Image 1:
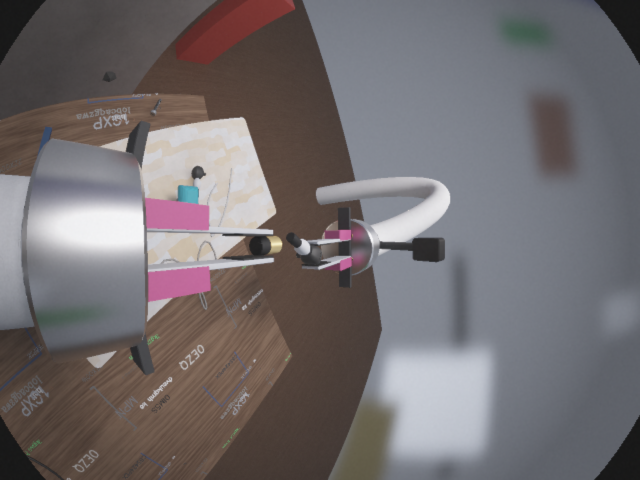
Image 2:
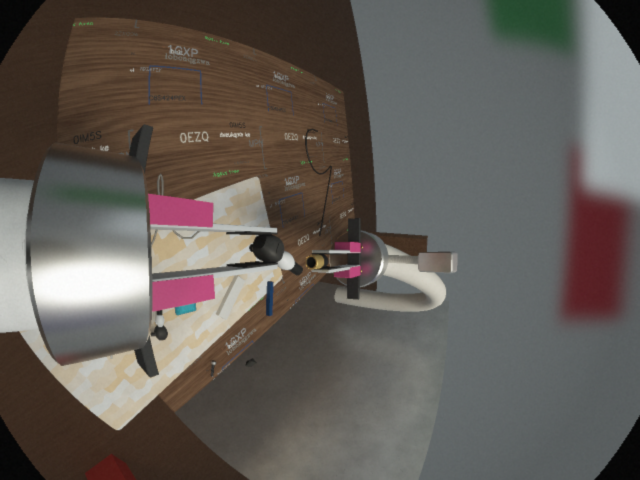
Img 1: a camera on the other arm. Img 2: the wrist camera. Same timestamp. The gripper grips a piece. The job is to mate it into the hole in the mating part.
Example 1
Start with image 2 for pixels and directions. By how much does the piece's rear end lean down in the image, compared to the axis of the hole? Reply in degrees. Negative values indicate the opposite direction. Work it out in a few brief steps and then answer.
Leading end at [298, 270]
50 mm back along its center line: [264, 245]
If it were straight, that would be at [259, 277]
The difference has a component of 31.2 px up in the image
At about 1.38 px/mm, that's 31.2 / 1.38 = 22.6 mm
Its rear end leans asin(22.6 / 50) = 27° that way, so its leading end points down in the image
Answer: -27

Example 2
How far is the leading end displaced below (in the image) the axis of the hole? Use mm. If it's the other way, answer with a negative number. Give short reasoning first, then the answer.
Leading end at [298, 270], hole at [311, 262]
Gap along the axis ≈ 22.1 mm
Pushed straight in, it lands at [311, 268]
Its miss has a component of 6.0 px down in the image
Scale that way ≈ 1.02 px/mm
Offset = 6.0 / 1.02 = 5.9 mm
Answer: 5.9
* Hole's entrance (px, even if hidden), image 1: [275, 244]
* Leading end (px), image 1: [290, 236]
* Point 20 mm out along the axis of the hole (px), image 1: [288, 243]
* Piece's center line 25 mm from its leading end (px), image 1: [302, 247]
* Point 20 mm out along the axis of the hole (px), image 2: [299, 263]
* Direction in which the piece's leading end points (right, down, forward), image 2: [0.44, 0.47, 0.77]
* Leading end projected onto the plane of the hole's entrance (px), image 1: [275, 237]
